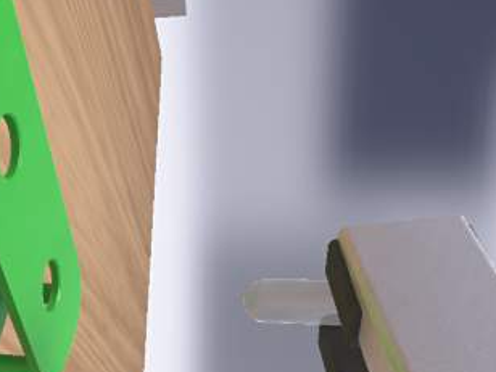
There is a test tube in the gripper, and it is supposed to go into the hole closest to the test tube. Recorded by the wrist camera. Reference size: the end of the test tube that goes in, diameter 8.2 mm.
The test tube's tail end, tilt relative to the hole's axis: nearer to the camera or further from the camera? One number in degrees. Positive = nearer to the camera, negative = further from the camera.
6
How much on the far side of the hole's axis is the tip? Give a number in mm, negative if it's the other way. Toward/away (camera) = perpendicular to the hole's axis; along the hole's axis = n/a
-0.3
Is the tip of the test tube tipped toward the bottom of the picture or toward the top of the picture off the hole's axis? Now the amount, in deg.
2° down
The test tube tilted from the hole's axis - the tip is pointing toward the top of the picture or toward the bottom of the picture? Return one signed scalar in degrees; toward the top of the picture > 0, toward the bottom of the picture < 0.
-2
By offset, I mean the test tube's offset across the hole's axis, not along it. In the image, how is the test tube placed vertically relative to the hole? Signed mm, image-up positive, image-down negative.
-0.6 mm
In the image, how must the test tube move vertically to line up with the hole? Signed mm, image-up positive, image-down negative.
+0.6 mm
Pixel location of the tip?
(244, 300)
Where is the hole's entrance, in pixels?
(52, 286)
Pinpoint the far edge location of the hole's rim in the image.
(60, 286)
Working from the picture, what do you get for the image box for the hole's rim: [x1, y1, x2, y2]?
[43, 260, 60, 311]
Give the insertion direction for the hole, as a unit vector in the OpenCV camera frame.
[-0.97, -0.06, 0.25]
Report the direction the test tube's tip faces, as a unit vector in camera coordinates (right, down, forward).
[-0.94, -0.03, 0.35]
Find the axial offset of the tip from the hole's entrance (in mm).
38.9
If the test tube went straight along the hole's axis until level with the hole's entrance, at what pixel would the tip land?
(51, 289)
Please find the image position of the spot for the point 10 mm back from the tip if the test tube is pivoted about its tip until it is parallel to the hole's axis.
(298, 303)
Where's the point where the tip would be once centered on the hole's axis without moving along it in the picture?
(244, 297)
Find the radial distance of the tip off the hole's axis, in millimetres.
0.7
